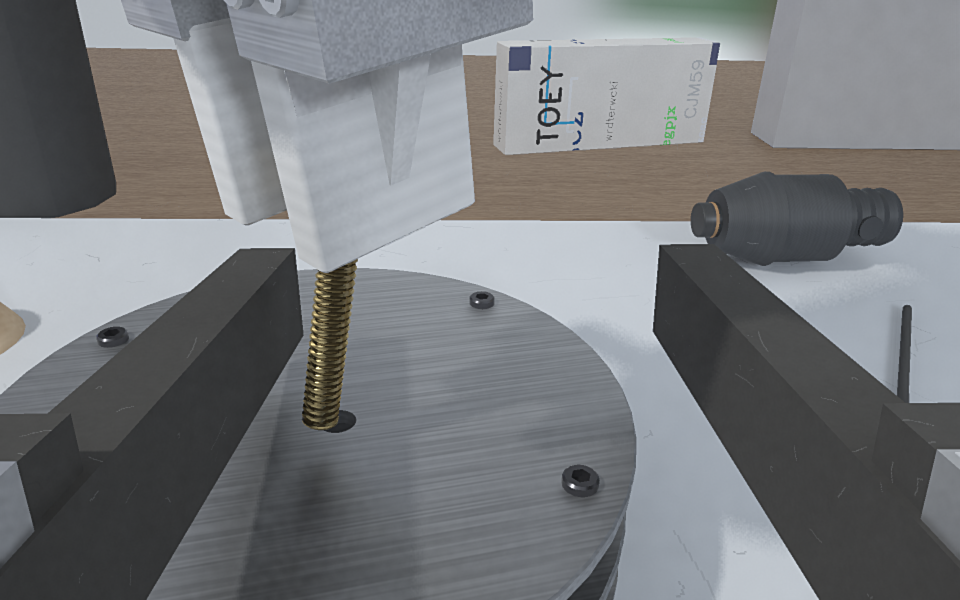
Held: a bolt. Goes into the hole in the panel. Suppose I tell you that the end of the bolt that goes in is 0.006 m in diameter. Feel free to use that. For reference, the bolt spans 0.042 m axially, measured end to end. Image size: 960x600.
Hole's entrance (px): [337, 421]
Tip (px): [319, 420]
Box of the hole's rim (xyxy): [318, 410, 356, 432]
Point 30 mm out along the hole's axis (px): [324, 267]
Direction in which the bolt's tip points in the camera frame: [-0.18, 0.90, 0.39]
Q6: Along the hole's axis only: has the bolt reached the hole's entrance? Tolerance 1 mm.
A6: No
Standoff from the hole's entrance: 0.006 m
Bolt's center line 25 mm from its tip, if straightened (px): [305, 283]
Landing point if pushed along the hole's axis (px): [322, 449]
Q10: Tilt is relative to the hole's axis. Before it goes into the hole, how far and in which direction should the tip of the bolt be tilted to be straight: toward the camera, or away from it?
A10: 2° away from the camera
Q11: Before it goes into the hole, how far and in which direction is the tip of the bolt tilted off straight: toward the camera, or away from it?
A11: 2° toward the camera
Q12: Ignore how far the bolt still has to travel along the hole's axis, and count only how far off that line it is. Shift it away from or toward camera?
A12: Away
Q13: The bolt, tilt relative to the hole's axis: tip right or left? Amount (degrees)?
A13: Left, 10°
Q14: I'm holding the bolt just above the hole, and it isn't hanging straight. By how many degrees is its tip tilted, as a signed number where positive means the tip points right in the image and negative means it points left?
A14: -10°
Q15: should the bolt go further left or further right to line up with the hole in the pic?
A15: further right
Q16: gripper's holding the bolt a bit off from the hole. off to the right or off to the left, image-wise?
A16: to the left
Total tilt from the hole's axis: 10°
